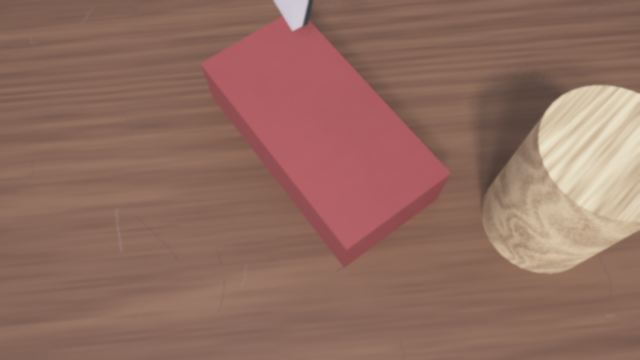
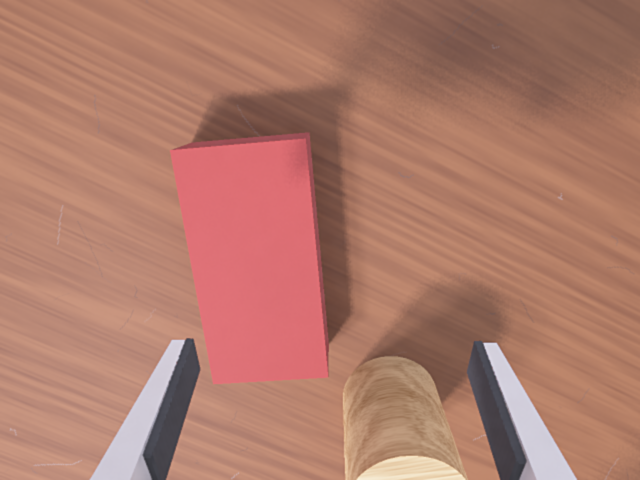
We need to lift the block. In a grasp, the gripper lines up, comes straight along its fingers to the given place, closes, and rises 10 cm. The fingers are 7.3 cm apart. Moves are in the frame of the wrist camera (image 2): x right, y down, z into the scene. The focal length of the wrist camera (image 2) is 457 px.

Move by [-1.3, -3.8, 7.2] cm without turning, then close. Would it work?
No
